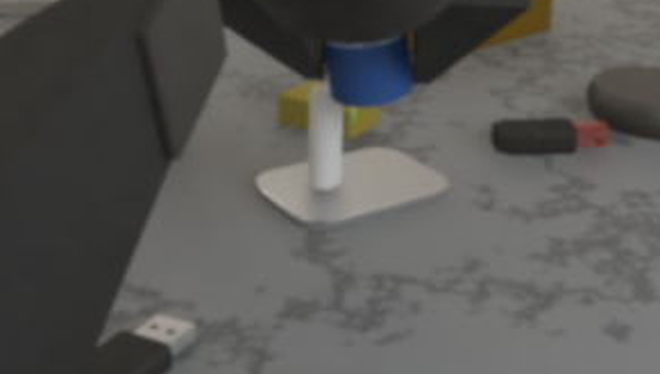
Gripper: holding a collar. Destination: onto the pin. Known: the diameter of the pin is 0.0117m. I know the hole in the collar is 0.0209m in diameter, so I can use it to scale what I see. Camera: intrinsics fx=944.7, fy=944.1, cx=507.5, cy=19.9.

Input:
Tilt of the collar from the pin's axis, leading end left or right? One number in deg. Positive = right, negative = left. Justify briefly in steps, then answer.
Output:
Leading end at [372, 90]
10 mm back along its center line: [369, 63]
If it were straight, that would be at [373, 62]
The difference has a component of 4.1 px left
At about 2.93 px/mm, that's 4.1 / 2.93 = 1.4 mm
Its tail end leans asin(1.4 / 10) = 8° that way, so its leading end points right
Answer: 8

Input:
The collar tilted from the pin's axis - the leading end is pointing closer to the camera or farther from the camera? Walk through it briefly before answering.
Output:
If it were straight, the collar would be seen about 72° from end-on
It's seen about 66° from end-on
Its tail end leans 72 - 66 = 6° closer to the camera, so its leading end points farther from the camera
Answer: Farther
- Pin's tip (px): [326, 87]
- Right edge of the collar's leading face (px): [413, 85]
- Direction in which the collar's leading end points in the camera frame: [0.06, 0.94, 0.35]
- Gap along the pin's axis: 2.5 mm
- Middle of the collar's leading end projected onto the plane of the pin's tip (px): [371, 96]
